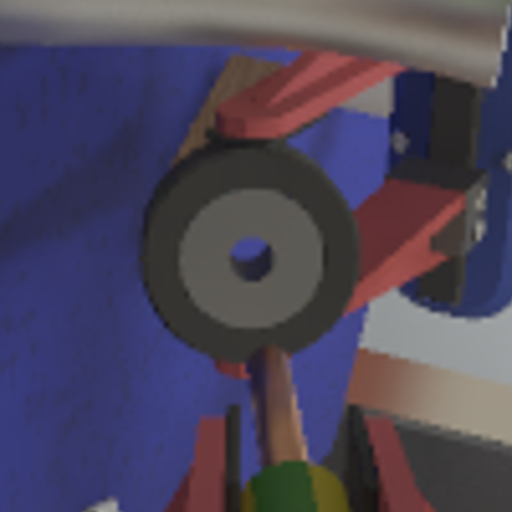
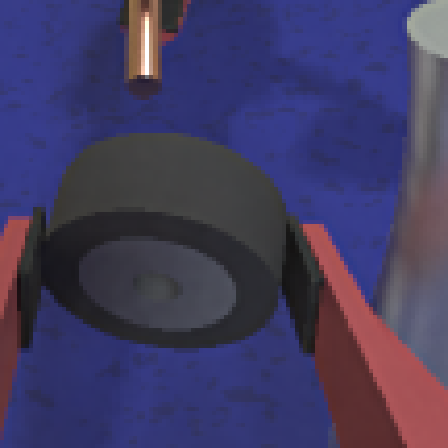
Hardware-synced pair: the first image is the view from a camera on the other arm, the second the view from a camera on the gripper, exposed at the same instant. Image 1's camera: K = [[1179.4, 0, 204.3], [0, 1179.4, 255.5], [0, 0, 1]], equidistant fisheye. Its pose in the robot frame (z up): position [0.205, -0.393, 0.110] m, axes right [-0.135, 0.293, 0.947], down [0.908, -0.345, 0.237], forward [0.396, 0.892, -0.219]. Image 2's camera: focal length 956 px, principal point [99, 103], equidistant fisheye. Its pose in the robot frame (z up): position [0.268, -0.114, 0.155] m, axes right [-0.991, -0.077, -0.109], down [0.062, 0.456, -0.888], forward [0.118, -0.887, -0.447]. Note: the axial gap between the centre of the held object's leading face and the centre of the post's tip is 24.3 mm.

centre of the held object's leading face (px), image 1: [251, 260]
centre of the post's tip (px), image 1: [267, 364]
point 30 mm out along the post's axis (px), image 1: [251, 271]
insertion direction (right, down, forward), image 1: [0.04, 0.40, -0.91]
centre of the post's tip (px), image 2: [143, 86]
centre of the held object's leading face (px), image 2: [173, 207]
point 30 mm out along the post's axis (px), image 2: [142, 236]
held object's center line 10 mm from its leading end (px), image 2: [162, 262]
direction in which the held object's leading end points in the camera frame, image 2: [0.21, -0.70, 0.68]
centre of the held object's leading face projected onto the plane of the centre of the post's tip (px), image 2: [171, 89]
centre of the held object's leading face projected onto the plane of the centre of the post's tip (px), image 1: [265, 334]
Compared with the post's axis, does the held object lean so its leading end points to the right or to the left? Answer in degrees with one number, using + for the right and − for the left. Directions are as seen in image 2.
+10
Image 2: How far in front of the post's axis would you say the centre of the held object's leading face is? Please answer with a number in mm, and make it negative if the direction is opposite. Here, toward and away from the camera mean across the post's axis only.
-0.7
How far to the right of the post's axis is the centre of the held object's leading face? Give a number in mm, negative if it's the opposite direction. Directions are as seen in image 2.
+4.5
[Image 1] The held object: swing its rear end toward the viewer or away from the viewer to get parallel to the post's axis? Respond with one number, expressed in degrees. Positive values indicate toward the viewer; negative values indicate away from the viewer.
+10
